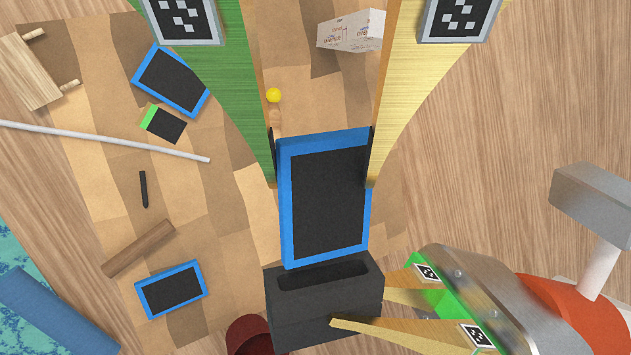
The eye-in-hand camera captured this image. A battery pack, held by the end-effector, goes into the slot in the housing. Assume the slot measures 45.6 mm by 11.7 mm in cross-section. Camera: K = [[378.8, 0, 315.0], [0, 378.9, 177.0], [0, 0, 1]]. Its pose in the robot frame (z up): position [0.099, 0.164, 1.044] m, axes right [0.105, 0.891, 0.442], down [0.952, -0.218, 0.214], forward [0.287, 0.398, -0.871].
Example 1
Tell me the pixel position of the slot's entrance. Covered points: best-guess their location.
(323, 273)

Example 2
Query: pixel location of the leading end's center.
(325, 255)

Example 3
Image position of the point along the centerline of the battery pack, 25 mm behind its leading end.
(326, 210)

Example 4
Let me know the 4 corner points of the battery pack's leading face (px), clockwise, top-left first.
(282, 260), (360, 241), (366, 249), (286, 270)

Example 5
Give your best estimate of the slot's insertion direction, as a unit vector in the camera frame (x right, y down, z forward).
[0.00, 0.88, 0.48]

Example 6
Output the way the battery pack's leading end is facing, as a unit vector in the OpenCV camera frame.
[0.00, 0.89, 0.46]

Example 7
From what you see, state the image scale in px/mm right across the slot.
2.0

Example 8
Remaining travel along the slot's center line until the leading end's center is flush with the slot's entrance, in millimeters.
13.9 mm

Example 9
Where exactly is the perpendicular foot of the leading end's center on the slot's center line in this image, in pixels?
(323, 251)

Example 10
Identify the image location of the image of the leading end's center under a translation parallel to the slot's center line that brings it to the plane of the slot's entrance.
(325, 277)

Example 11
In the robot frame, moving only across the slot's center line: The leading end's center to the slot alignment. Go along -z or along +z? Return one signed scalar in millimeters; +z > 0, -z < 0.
-2.6

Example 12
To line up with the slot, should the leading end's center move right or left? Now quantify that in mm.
0.8 mm left

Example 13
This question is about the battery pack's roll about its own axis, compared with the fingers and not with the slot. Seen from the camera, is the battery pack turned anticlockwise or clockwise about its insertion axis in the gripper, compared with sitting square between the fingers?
Anticlockwise

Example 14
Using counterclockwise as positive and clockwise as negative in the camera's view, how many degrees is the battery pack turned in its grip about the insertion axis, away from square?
+22°

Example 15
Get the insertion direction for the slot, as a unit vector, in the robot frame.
[0.97, 0.00, -0.24]

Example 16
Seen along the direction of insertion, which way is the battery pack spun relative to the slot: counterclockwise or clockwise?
It's spun counterclockwise.

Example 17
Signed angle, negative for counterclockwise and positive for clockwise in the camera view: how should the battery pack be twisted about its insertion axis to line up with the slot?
4°

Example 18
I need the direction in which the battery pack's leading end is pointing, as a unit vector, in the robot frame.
[0.98, -0.01, -0.21]

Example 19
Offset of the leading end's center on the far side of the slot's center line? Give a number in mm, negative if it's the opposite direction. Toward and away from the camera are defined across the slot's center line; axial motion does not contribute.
-2.6

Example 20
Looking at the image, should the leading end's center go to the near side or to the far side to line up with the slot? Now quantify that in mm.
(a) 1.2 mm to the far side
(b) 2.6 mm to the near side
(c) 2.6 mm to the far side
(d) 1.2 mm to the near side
c

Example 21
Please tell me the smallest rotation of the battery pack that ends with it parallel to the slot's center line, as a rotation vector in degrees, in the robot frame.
[0, 1, 1]
